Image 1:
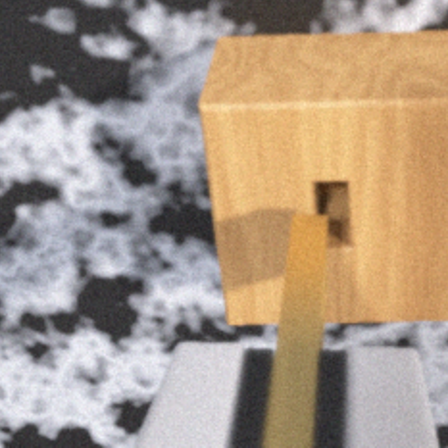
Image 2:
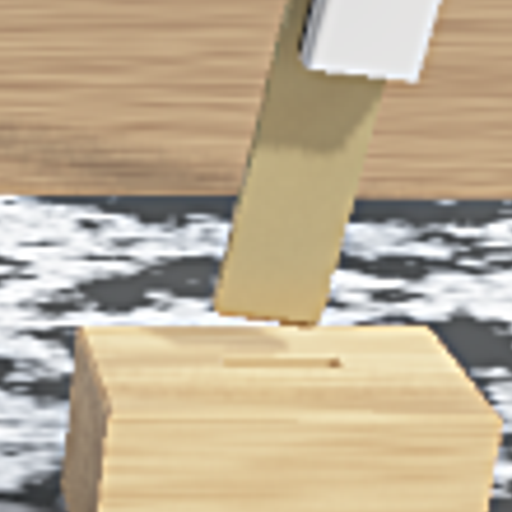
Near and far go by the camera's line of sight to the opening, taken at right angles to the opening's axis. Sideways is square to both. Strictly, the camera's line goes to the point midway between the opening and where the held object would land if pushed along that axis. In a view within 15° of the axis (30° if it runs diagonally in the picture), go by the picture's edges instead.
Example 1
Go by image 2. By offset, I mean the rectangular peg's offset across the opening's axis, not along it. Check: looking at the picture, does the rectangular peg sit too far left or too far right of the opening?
Too far left
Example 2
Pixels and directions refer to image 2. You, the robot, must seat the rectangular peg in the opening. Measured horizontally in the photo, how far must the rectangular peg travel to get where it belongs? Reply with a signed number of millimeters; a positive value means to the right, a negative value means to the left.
+2.0 mm
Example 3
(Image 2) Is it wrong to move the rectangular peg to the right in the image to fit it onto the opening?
No
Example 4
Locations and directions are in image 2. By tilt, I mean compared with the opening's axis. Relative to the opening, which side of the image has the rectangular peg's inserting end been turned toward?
Left
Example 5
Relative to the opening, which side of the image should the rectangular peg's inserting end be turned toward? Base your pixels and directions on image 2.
Right
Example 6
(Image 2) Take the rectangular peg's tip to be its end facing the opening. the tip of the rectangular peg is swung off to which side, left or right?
left
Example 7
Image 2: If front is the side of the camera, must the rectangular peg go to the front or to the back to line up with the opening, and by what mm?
To the front, 2.0 mm.
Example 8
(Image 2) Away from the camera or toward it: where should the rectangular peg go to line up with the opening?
Toward it
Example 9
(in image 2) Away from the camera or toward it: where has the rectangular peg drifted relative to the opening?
Away from it
